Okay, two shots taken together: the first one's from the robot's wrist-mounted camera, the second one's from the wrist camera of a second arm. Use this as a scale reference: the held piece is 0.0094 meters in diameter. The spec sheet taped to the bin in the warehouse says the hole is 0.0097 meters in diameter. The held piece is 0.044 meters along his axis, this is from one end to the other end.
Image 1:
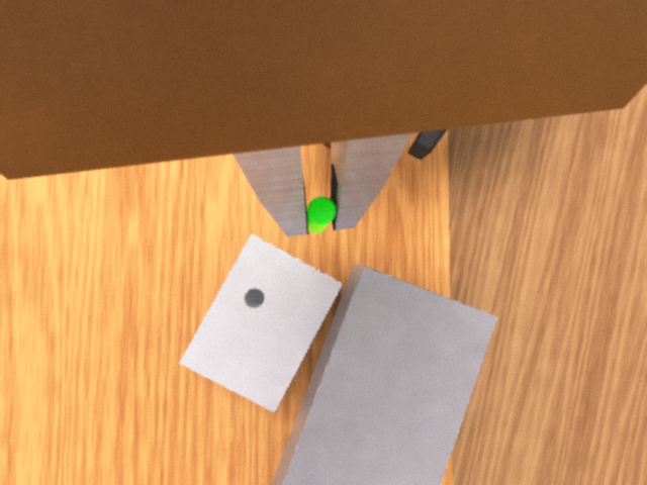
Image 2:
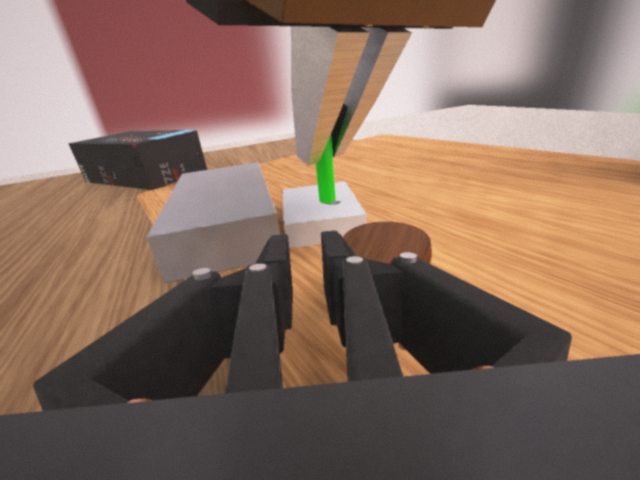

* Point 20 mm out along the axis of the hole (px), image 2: (331, 174)
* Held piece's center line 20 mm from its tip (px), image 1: (318, 218)
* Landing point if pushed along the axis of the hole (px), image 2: (330, 231)
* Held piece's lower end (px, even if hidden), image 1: (315, 223)
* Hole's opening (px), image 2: (333, 202)
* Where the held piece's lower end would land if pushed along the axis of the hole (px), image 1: (314, 226)
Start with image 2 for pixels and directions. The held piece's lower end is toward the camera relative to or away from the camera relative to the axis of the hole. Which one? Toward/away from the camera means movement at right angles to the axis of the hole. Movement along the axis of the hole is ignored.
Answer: Toward
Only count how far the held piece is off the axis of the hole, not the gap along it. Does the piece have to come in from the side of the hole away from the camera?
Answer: No
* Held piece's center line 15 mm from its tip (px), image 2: (325, 174)
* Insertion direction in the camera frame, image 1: [-0.07, 0.04, 1.00]
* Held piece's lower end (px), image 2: (327, 201)
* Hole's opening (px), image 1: (254, 298)
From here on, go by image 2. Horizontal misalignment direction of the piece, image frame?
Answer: left
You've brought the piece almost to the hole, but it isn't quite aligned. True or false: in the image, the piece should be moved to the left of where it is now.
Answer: False
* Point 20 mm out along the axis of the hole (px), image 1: (248, 303)
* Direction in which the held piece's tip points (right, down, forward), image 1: [-0.07, 0.04, 1.00]
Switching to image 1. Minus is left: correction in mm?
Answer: -29.8 mm
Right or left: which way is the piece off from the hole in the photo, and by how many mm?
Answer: Right, 29.8 mm
